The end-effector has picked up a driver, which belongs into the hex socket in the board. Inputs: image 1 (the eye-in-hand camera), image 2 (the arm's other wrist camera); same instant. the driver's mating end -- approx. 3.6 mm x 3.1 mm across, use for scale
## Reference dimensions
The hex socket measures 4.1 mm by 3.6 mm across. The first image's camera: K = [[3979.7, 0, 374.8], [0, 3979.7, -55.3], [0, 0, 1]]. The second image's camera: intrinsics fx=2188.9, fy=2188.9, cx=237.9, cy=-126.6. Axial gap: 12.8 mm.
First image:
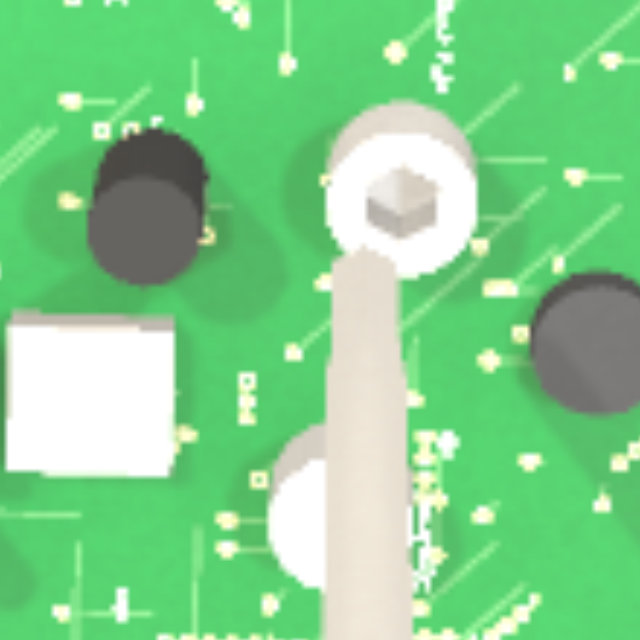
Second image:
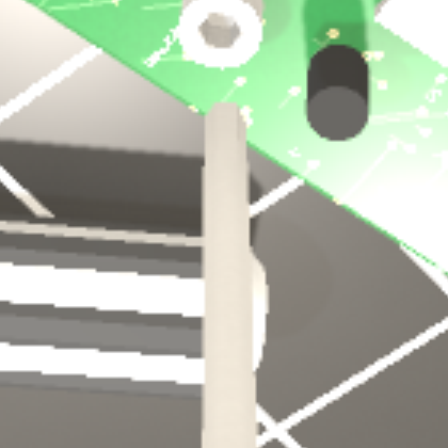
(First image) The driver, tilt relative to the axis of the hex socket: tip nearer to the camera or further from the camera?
nearer

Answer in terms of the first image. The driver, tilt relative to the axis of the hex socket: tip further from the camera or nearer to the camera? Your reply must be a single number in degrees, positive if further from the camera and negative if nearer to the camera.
-7.0

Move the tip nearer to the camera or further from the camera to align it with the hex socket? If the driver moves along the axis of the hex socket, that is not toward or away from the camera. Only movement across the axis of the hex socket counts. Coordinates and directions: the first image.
further
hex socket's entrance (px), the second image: [219, 31]
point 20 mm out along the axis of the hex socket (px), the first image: [405, 343]
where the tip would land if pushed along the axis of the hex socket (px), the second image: [232, 47]
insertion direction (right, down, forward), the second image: [0.05, -0.41, 0.91]
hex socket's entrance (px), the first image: [402, 205]
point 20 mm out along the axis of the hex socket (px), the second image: [206, 144]
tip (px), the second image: [224, 117]
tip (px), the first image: [364, 276]

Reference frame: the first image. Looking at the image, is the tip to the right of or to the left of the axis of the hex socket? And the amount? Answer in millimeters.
left, 1.9 mm

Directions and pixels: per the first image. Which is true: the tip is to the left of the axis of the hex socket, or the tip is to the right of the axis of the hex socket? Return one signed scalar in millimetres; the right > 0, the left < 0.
-1.9
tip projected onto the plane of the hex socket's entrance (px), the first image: [365, 192]
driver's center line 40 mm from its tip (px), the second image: [228, 354]

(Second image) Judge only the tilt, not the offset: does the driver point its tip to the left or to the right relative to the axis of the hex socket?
left

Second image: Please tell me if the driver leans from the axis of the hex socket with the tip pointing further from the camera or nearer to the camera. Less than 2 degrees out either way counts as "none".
further

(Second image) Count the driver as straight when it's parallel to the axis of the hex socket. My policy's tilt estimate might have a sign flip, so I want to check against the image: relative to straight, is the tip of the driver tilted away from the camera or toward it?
The tip is tilted away from the camera.
